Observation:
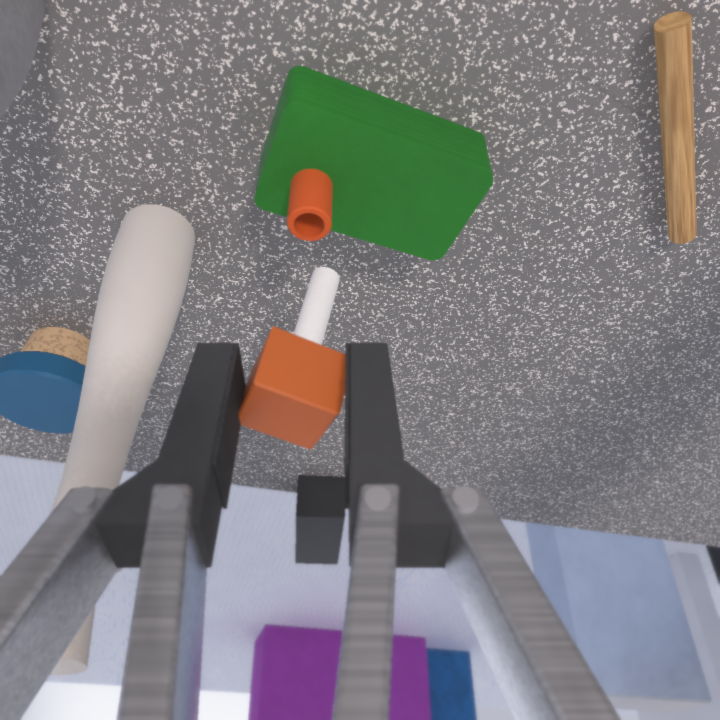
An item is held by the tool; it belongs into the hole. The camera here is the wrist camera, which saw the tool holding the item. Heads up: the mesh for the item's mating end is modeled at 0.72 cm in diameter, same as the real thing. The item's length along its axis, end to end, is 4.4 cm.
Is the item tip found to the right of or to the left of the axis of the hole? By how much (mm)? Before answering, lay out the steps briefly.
Leading end at (325, 277), hole at (309, 225)
Gap along the axis ≈ 1.8 mm
Pushed straight in, it lands at (326, 272)
Its miss has a component of 19.1 px to the right
Scale that way ≈ 4.01 px/mm
Offset = 19.1 / 4.01 = 4.8 mm
So: 4.8 mm right

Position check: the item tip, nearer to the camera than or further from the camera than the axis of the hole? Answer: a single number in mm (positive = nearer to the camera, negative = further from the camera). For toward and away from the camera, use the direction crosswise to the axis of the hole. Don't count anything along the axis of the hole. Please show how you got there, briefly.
Leading end at (325, 277), hole at (309, 225)
Gap along the axis ≈ 1.8 mm
Pushed straight in, it lands at (326, 272)
Its miss has a component of 45.9 px further from the camera
Scale that way ≈ 3.0 px/mm
Offset = 45.9 / 3.0 = 15.3 mm
So: -15.3

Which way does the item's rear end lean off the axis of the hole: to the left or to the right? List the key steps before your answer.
Leading end at (325, 277)
30 mm back along its center line: (298, 369)
If it were straight, that would be at (322, 369)
The difference has a component of 23.6 px to the left
At about 4.35 px/mm, that's 23.6 / 4.35 = 5.4 mm
Its rear end leans asin(5.4 / 30) = 10° that way, so its leading end points to the right
So: left

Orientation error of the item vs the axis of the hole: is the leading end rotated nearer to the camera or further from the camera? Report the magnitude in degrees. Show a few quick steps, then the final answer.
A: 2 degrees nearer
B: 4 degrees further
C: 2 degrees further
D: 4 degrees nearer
If it were straight, the item would be seen about 45° from end-on
It's seen about 47° from end-on
Its rear end leans 47 - 45 = 2° further from the camera, so its leading end points nearer to the camera
So: A
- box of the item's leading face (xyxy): [312, 267, 339, 286]
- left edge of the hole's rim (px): (293, 224)
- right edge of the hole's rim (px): (324, 226)
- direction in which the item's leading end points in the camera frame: [0.18, -0.79, 0.59]
